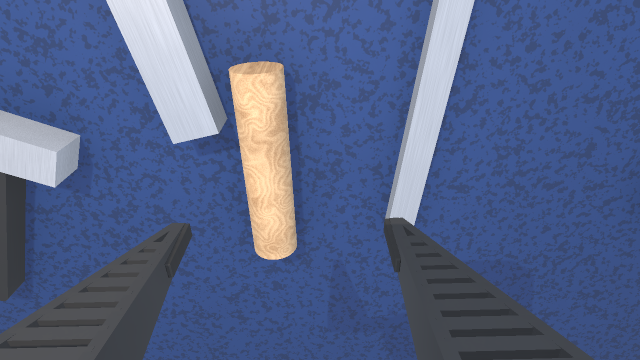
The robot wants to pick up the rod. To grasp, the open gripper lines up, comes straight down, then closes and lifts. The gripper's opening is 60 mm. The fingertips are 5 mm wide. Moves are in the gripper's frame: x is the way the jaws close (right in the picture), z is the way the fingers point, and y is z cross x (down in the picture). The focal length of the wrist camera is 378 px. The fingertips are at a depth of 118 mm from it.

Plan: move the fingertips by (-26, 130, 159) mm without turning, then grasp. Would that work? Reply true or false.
true

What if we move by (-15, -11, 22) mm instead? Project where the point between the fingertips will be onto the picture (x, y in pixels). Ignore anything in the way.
(246, 164)

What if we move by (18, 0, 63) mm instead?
(334, 143)
